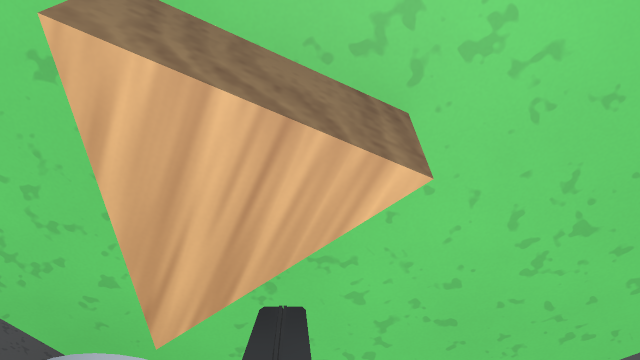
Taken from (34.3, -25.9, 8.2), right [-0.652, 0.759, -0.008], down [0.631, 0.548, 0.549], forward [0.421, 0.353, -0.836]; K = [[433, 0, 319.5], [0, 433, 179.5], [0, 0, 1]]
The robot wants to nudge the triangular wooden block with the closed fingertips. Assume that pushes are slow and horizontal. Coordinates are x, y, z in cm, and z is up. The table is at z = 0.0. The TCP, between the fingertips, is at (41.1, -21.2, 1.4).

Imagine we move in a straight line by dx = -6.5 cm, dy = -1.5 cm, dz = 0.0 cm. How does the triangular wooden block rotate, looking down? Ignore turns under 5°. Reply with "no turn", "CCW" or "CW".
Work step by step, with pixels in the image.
The push goes from (283, 312) to (460, 65).
In the image, it goes mostly up.
The center of mass is at (227, 170). Projected to the push's height, it's at (225, 175).
The push's line passes right of the center of mass.
Pushing up, right of the center of mass, turns it counterclockwise.
Answer: CCW

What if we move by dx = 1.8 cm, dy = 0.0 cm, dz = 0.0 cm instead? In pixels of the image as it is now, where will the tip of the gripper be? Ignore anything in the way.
(239, 348)

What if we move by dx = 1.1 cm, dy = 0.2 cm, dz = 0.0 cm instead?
(263, 339)
